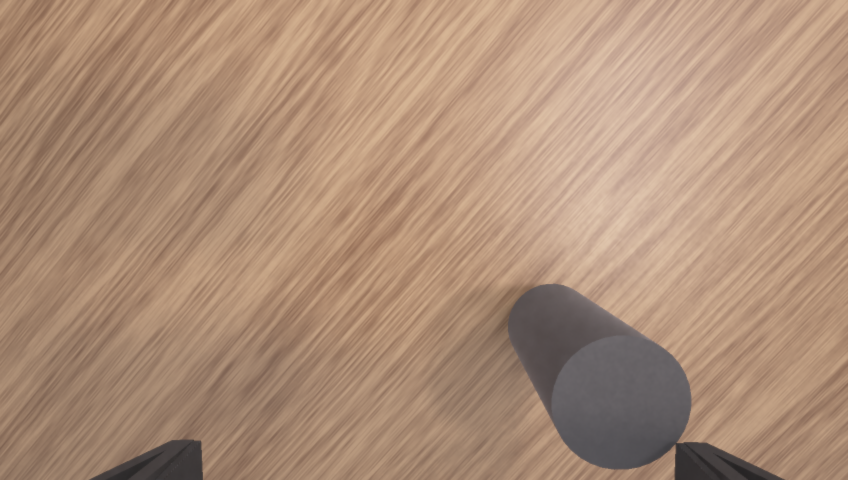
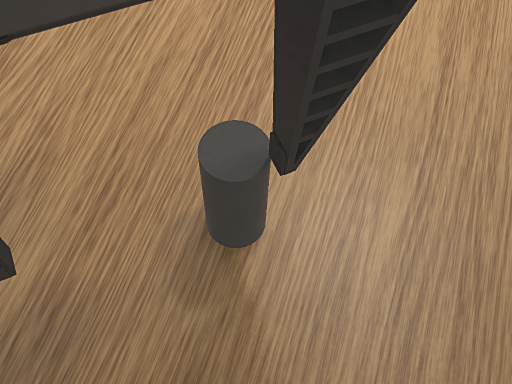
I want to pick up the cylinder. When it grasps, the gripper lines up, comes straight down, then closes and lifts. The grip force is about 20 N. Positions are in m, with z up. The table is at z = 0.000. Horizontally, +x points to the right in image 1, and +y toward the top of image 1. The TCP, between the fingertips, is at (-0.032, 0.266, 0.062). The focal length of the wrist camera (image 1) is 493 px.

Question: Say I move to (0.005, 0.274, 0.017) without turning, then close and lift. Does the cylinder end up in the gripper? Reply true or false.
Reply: true

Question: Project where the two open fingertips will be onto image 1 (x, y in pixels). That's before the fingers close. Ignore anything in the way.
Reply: (395, 359) and (726, 359)
